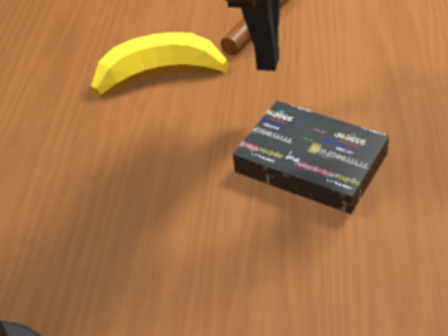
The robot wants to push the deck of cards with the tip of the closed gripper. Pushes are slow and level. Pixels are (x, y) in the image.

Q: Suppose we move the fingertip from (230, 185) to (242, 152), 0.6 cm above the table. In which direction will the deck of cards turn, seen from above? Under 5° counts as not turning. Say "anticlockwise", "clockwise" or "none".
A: clockwise

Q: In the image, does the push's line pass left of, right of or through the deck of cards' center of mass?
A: Left of it

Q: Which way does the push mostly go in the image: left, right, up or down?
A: up
